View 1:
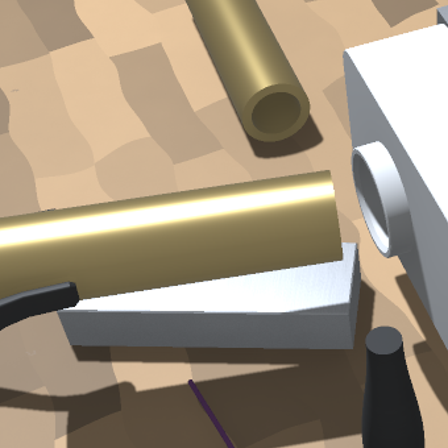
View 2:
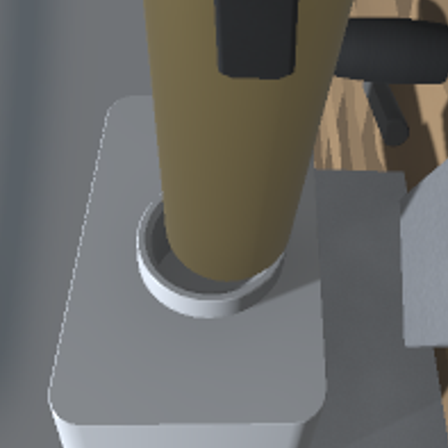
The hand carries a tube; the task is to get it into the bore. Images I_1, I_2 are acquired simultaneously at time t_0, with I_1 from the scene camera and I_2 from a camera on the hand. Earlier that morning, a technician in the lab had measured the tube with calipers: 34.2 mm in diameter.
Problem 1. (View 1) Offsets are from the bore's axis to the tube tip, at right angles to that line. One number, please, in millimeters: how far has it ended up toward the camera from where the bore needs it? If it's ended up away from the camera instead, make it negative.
-5.6 mm
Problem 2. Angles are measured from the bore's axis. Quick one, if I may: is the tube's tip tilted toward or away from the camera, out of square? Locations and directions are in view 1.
Toward
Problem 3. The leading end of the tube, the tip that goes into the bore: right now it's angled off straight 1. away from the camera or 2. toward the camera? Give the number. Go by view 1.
2
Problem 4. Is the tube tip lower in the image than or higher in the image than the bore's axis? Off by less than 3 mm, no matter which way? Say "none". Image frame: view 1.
none
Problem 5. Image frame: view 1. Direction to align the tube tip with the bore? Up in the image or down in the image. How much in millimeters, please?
up, 0.5 mm
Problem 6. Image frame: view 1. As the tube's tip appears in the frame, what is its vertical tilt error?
Tip tilted down
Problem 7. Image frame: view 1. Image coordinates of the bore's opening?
(370, 203)
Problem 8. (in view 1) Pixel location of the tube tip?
(336, 215)
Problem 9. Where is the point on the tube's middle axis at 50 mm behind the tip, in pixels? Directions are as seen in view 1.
(202, 235)
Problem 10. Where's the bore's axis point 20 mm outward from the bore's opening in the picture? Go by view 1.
(319, 218)
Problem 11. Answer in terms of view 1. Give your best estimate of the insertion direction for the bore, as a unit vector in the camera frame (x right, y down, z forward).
[0.93, -0.29, 0.22]
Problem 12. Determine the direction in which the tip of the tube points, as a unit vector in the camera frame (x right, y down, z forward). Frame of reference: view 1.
[0.98, -0.15, 0.09]
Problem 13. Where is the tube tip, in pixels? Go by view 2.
(229, 219)
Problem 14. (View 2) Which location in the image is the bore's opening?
(213, 233)
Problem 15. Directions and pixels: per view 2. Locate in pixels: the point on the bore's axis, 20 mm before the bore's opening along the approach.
(215, 191)
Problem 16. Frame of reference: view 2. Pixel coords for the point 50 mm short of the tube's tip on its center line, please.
(237, 128)
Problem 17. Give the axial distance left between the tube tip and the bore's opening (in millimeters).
12.5 mm
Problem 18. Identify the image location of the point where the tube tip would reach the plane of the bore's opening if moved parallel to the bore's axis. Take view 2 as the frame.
(227, 244)
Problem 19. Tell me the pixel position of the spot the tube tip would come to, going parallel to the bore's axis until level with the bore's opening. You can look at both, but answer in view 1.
(367, 205)
